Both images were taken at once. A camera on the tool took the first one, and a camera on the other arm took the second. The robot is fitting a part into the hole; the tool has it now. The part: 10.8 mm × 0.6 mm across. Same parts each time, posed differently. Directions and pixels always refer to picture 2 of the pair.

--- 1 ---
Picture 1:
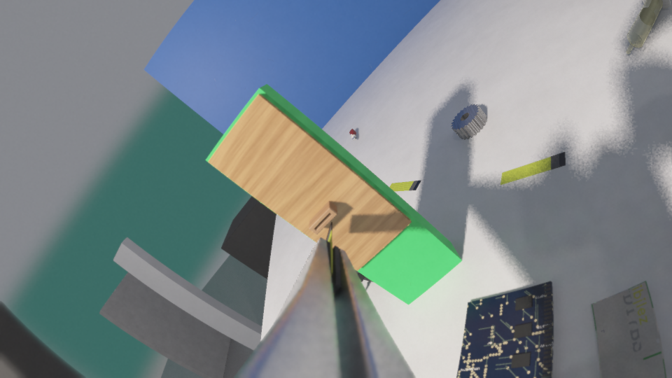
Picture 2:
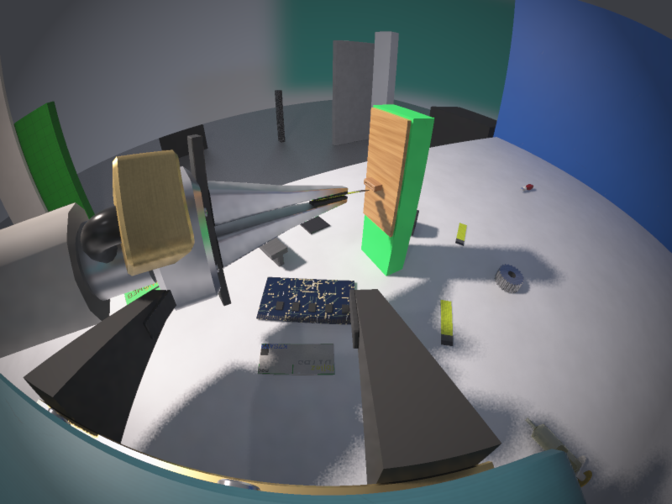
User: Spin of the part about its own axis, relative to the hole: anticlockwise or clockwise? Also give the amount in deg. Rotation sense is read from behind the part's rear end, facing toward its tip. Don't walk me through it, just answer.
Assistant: anticlockwise, 26°
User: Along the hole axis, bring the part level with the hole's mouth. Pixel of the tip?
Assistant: [367, 189]
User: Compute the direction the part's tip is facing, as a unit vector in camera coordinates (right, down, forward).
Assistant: [0.81, -0.28, 0.51]
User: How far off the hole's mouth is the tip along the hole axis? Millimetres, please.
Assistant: 2.4 mm

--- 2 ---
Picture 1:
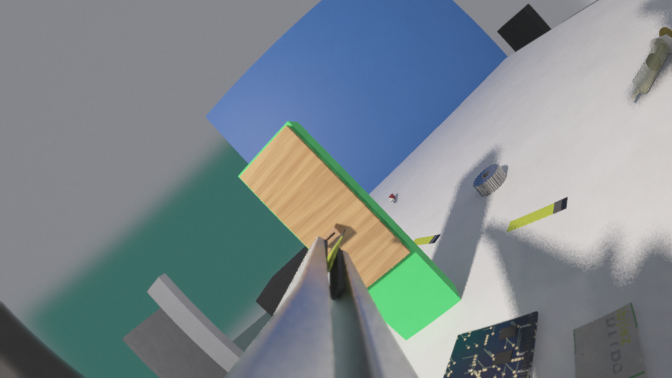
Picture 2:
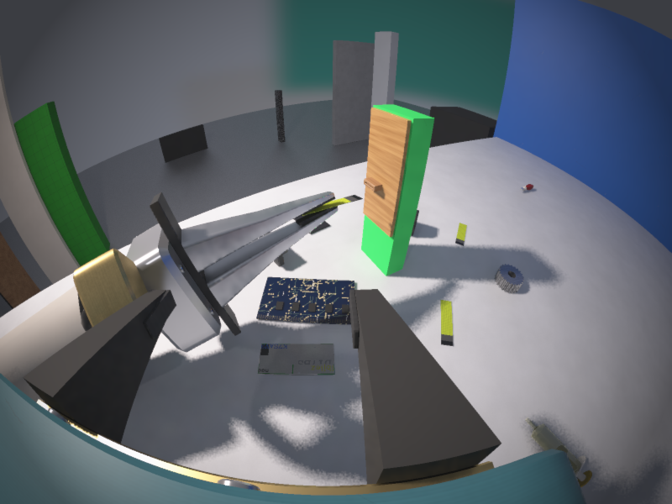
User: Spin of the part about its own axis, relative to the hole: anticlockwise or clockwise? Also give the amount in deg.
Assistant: anticlockwise, 12°
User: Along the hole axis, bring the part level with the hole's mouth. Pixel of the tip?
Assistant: [377, 192]
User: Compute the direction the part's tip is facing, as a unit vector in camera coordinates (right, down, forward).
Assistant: [0.87, -0.32, 0.37]
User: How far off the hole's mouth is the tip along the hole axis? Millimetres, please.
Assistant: 17.2 mm

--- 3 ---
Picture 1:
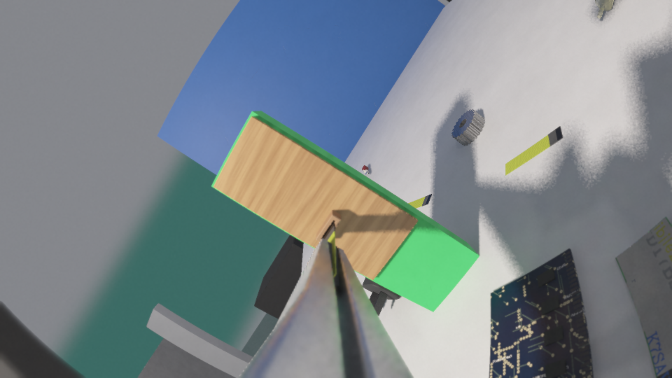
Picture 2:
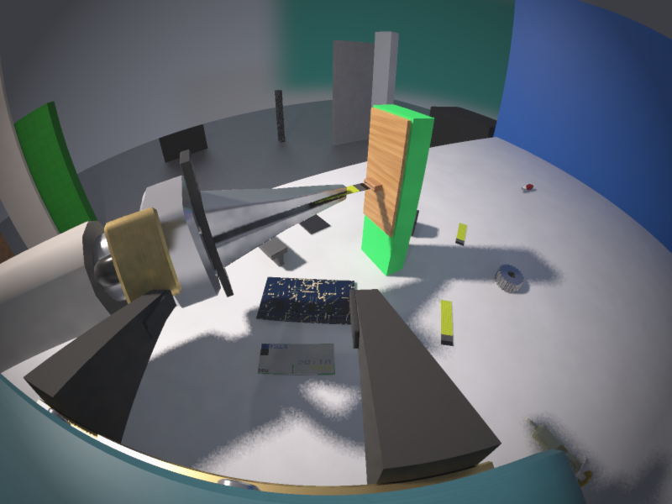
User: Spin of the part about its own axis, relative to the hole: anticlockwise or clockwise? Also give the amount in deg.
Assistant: 0°
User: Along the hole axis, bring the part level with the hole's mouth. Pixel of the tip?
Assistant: [368, 185]
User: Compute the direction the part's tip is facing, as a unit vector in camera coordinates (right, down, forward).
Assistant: [0.88, -0.32, 0.36]
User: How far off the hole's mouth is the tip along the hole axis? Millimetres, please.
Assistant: 2.3 mm
